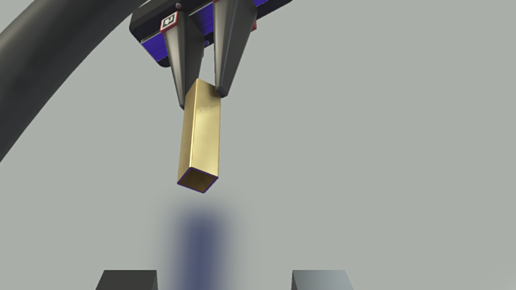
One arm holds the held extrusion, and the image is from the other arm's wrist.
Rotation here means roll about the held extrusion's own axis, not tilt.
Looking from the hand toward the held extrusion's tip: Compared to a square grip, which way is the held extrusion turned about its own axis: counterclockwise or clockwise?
clockwise
